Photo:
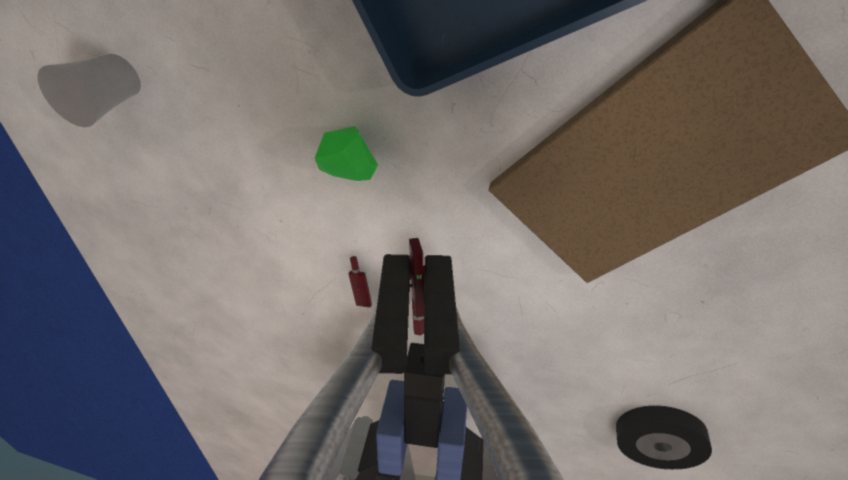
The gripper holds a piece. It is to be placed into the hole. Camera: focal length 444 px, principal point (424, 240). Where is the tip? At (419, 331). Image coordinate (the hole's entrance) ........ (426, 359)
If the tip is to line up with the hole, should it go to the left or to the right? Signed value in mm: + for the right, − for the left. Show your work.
Tip at (419, 331), hole at (426, 359)
Gap along the axis ≈ 12.8 mm
Pushed straight in, it lands at (418, 358)
Its miss has a component of 7.5 px to the left
Scale that way ≈ 2.88 px/mm
Offset = 7.5 / 2.88 = 2.6 mm
=> 2.6
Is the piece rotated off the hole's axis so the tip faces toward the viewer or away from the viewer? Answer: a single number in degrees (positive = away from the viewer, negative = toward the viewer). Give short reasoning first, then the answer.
If it were straight, the piece would be seen about 46° from end-on
It's seen about 47° from end-on
Its tail end leans 47 - 46 = 1° away from the viewer, so its tip points toward the viewer
=> -1
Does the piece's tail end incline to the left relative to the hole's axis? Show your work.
Tip at (419, 331)
30 mm back along its center line: (416, 256)
If it were straight, that would be at (421, 257)
The difference has a component of 4.9 px to the left
At about 3.37 px/mm, that's 4.9 / 3.37 = 1.5 mm
Its tail end leans asin(1.5 / 30) = 3° that way, so its tip points to the right
=> yes
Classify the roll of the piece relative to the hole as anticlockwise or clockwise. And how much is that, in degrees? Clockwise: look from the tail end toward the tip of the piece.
anticlockwise, 18 degrees
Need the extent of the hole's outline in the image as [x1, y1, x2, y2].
[419, 354, 432, 364]
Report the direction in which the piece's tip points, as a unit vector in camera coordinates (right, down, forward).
[0.02, 0.85, 0.53]
